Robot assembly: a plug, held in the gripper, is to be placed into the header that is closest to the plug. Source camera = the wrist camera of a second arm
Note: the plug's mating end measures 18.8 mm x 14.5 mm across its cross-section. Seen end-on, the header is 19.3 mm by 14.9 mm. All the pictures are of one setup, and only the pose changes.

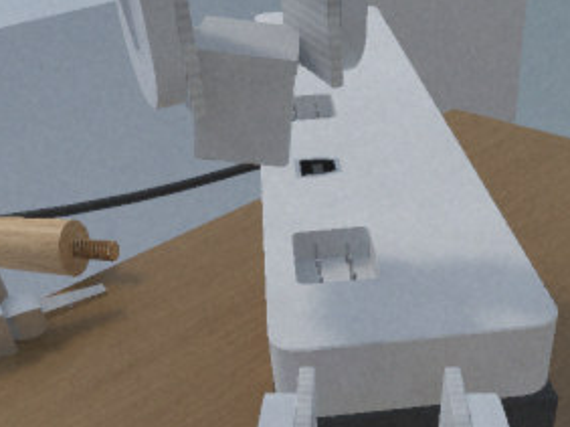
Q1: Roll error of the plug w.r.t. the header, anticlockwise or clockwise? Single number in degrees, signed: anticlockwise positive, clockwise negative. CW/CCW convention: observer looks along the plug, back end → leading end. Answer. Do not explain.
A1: -4
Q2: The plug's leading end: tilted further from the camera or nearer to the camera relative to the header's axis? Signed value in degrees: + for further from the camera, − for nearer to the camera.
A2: -1
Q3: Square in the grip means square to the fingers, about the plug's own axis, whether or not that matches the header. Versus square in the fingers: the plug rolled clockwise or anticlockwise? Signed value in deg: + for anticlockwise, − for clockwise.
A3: -23
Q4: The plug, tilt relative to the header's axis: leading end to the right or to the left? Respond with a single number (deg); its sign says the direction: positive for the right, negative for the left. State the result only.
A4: -9
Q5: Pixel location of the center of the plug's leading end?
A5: (245,141)
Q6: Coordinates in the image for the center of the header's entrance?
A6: (334,253)
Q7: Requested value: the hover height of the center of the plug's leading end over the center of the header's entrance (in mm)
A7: 22.3

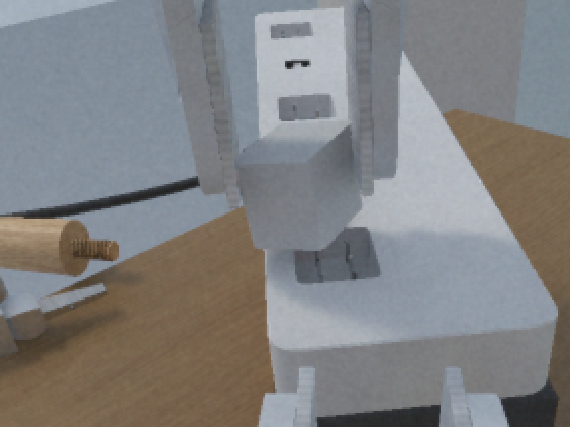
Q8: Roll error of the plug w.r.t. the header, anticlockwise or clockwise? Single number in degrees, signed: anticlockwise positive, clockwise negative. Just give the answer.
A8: -29
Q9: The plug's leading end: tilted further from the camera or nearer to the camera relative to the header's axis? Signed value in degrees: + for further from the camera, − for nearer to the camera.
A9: -5
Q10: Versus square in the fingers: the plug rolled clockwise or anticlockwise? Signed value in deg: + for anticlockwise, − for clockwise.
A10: -29
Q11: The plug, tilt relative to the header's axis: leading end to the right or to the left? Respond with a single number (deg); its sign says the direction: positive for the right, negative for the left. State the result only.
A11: 7
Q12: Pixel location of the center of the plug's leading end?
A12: (310,227)
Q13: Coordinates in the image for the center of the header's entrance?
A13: (334,253)
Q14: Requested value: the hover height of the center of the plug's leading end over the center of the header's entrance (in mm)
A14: 3.7
